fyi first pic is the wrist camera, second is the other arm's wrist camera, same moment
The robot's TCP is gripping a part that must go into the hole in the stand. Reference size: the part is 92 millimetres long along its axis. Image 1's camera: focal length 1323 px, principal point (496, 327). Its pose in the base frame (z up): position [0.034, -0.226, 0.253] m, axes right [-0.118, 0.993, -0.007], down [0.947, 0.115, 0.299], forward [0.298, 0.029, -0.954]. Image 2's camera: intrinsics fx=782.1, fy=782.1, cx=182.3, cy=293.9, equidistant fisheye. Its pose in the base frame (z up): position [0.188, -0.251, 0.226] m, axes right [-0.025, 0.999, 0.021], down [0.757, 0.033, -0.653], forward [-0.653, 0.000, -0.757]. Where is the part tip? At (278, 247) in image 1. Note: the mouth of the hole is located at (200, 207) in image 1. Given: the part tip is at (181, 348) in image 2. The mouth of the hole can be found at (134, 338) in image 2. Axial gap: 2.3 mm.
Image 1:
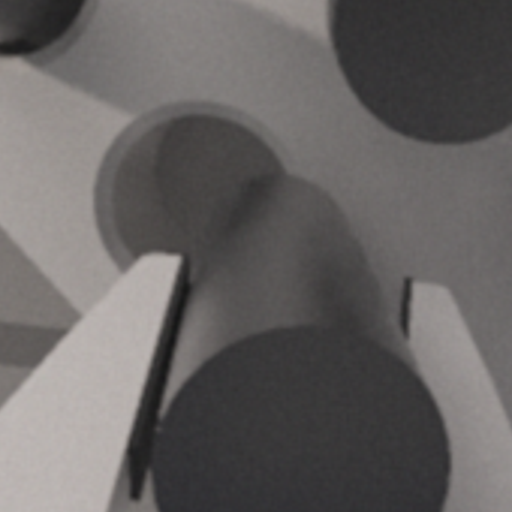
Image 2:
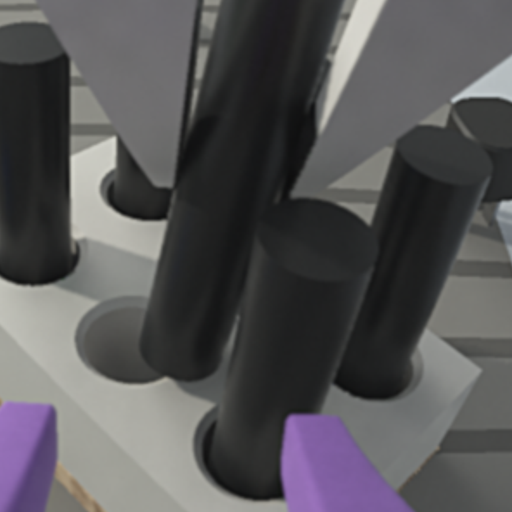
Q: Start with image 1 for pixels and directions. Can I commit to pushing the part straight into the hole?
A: Not yet. Swing the part's back end 7° left, pivoting on its tip. Move the part 10.3 mm left and 5.1 mm up in the image. Then guide it straight in.
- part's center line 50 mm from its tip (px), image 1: (288, 329)
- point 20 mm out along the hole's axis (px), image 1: (175, 233)
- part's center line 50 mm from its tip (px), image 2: (232, 171)
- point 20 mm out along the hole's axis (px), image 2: (138, 278)
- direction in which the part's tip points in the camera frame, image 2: [-0.20, 0.71, 0.68]
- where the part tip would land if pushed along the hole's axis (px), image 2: (180, 354)
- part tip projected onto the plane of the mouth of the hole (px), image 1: (280, 244)
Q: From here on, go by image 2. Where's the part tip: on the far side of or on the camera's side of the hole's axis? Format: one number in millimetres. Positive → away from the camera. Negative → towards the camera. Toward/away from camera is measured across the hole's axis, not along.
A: -3.6
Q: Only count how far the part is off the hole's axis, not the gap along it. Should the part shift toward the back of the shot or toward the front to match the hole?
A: Toward the back
